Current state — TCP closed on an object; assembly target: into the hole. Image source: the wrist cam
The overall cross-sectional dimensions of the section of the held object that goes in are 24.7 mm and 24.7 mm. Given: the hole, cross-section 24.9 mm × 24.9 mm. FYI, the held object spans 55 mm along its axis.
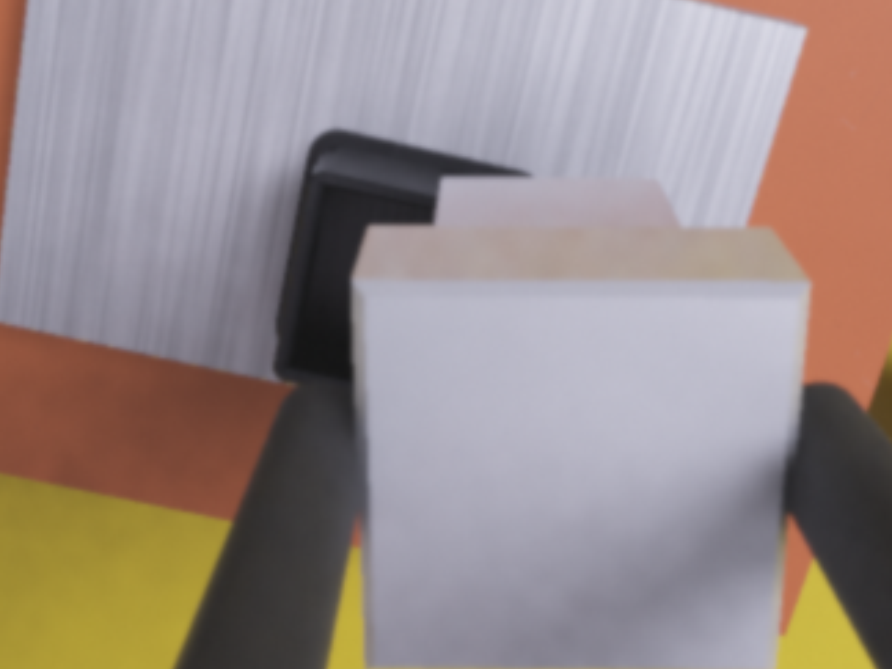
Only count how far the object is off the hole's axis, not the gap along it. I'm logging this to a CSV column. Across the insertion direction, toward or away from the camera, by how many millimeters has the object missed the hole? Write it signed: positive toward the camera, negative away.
7.0
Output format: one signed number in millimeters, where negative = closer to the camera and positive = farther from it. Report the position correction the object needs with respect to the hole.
7.0
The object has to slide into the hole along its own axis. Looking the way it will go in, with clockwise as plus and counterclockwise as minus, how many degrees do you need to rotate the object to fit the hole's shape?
+13°
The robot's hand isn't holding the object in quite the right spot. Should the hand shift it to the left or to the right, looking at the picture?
It should shift it to the left.
